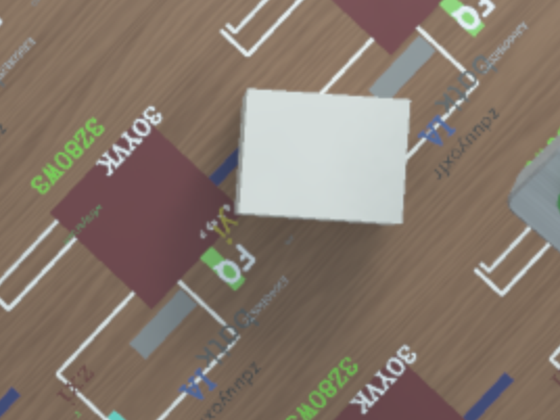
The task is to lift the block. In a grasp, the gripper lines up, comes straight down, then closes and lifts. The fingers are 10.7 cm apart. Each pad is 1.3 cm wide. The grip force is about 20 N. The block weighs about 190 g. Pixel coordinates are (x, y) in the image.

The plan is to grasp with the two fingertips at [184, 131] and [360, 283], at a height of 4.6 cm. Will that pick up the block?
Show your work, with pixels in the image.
Way in: clear.
The fingers overlap it by 0.4 cm from their tips.
They meet a corner or a slope.
That's too steep for friction to hold.
Answer: No
